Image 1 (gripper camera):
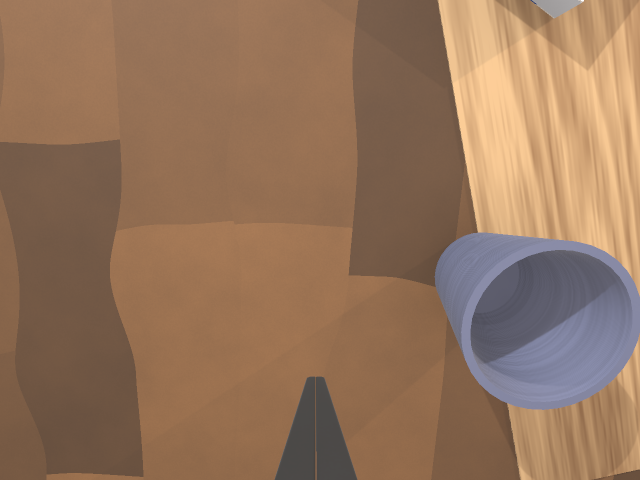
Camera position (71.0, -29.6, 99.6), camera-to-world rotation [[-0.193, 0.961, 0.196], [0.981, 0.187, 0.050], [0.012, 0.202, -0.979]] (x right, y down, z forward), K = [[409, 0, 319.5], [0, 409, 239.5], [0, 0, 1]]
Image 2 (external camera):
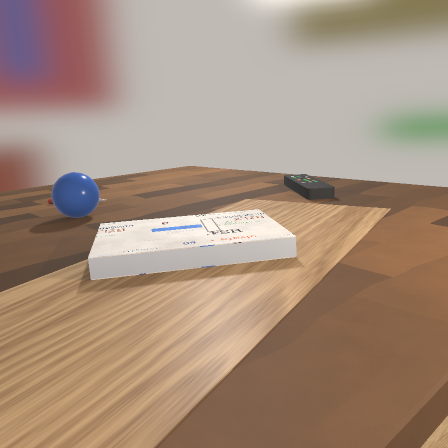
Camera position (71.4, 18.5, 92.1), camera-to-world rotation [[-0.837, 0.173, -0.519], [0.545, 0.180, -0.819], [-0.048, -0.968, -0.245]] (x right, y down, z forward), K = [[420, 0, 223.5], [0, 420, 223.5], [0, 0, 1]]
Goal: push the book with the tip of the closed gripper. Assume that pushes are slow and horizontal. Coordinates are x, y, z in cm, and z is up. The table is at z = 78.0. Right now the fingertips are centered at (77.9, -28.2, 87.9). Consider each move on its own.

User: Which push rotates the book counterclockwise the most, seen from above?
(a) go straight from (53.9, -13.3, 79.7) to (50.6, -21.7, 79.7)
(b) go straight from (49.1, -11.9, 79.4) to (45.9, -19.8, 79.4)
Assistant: (b)
